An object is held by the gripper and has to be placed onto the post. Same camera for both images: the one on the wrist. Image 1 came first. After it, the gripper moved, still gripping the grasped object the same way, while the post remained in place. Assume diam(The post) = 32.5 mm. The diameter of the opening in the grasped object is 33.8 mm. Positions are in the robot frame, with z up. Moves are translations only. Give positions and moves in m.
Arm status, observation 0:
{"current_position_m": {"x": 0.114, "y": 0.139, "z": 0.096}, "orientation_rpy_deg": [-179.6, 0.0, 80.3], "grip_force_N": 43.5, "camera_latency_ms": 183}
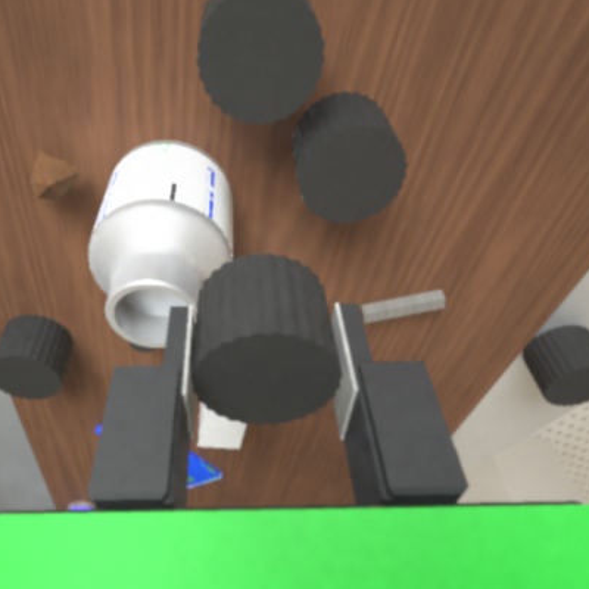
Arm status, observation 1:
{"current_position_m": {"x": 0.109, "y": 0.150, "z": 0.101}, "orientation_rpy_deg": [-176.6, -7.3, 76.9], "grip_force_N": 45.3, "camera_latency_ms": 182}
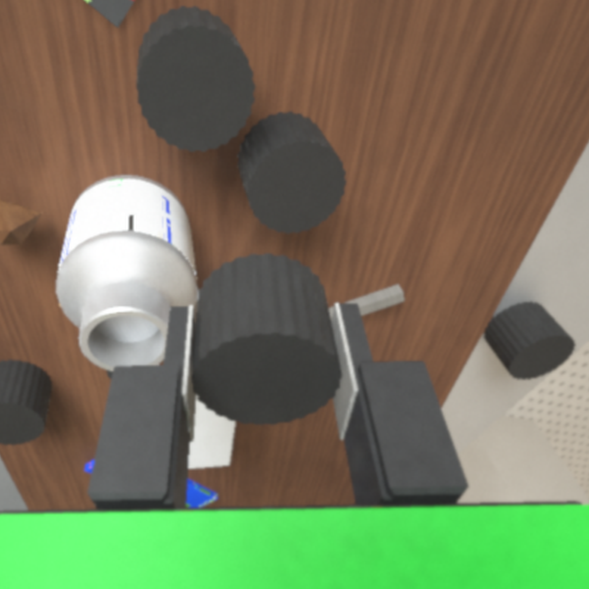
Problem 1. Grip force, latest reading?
45.3 N

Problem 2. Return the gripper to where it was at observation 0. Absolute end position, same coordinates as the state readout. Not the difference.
{"x": 0.114, "y": 0.139, "z": 0.096}
